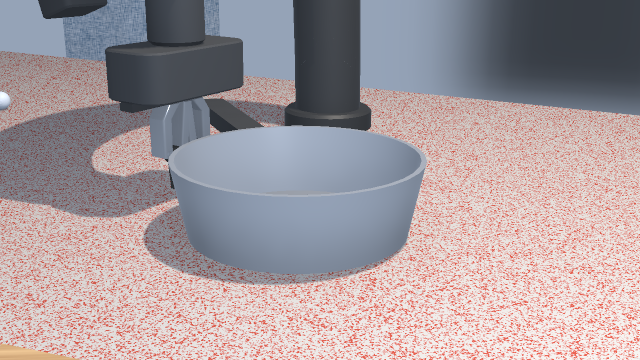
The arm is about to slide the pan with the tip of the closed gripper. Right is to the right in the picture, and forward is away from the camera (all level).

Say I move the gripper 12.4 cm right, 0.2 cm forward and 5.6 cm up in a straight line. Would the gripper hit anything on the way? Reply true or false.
true
